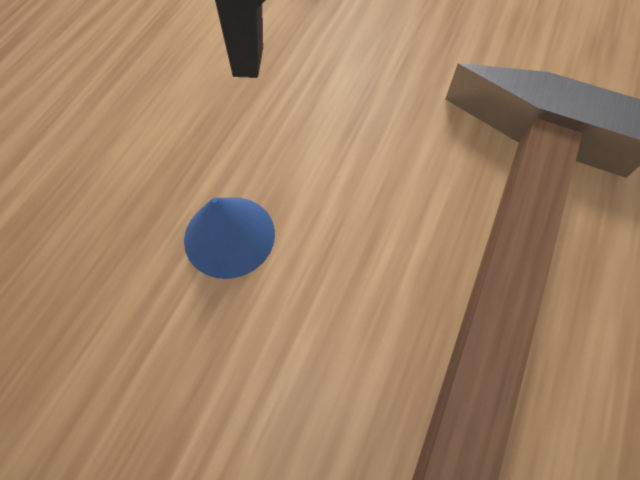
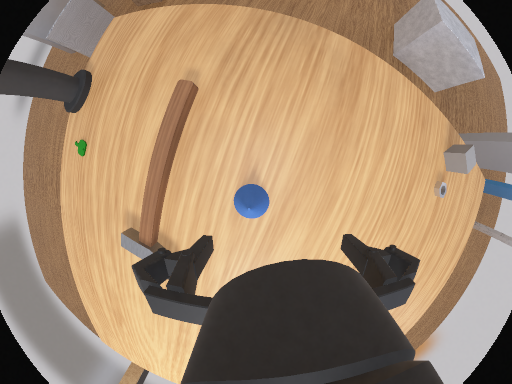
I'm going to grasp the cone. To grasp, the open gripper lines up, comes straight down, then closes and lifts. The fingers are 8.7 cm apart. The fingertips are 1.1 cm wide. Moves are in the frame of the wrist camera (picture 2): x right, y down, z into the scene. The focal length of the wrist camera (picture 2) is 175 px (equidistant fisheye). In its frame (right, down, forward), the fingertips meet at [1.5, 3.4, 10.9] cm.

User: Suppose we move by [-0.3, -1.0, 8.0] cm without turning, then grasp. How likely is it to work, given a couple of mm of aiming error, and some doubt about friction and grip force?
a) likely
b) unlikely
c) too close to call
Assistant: c

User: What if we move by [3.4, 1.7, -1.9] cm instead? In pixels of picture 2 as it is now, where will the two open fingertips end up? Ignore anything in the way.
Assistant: [264, 280] and [390, 266]

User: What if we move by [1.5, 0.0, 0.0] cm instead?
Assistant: [235, 244] and [359, 239]

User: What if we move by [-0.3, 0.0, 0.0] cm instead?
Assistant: [209, 242] and [338, 242]

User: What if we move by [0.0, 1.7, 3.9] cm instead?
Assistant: [224, 249] and [320, 249]

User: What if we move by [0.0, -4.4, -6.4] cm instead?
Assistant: [160, 157] and [420, 163]

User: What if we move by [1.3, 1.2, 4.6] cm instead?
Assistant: [239, 241] and [331, 239]

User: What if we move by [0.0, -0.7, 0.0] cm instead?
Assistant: [212, 233] and [342, 232]

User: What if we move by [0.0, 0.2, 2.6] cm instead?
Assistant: [220, 236] and [327, 236]
